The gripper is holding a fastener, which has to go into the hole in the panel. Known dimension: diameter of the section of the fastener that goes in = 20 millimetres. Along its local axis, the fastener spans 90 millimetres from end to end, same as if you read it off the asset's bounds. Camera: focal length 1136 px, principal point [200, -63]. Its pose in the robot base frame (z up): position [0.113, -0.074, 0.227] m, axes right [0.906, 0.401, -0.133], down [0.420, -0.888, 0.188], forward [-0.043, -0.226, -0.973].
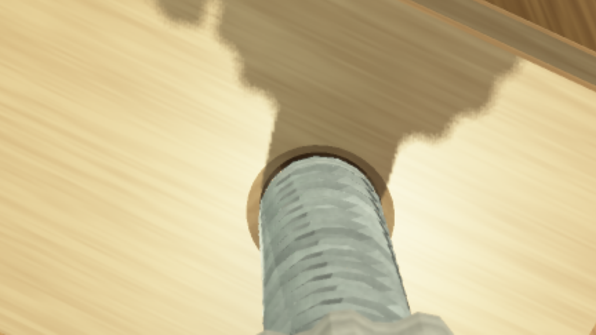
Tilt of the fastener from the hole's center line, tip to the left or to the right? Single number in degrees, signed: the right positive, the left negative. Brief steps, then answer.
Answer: Tip at [319, 211]
30 mm back along its center line: [334, 306]
If it were straight, that would be at [312, 304]
The difference has a component of 21.9 px to the right
At about 7.41 px/mm, that's 21.9 / 7.41 = 3.0 mm
Its back end leans asin(3.0 / 30) = 6° that way, so its tip points to the left
So: -6
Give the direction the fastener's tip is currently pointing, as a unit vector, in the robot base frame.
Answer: [-0.09, -0.04, -1.00]
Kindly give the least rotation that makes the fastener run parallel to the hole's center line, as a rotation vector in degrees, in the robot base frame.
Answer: [2, -5, 0]
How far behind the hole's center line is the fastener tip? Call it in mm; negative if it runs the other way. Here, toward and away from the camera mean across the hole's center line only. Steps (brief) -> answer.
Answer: Tip at [319, 211], hole at [319, 215]
Gap along the axis ≈ 1.9 mm
Pushed straight in, it lands at [320, 206]
Its miss has a component of 8.2 px toward the viewer
Scale that way ≈ 5.7 px/mm
Offset = 8.2 / 5.7 = 1.4 mm
So: -1.4
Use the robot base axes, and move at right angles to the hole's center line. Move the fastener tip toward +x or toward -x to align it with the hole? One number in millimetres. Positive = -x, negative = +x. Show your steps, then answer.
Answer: Move to the right ≈ 0.1 mm, along [0.93, 0.36, 0.00]
Move away from the viewer ≈ 1.4 mm, along [0.36, -0.93, 0.00]
x: 0.1 × 0.93 + 1.4 × 0.36 = 0.6 mm
So: -0.6
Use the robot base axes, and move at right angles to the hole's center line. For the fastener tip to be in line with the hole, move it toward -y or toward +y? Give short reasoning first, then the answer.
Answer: Move to the right ≈ 0.1 mm, along [0.93, 0.36, 0.00]
Move away from the viewer ≈ 1.4 mm, along [0.36, -0.93, 0.00]
y: 0.1 × 0.36 + 1.4 × -0.93 = -1.3 mm
So: -y
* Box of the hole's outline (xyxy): [258, 156, 382, 272]
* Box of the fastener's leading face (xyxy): [263, 159, 375, 263]
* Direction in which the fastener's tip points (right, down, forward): [0.03, -0.19, 0.98]
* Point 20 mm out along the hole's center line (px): [315, 272]
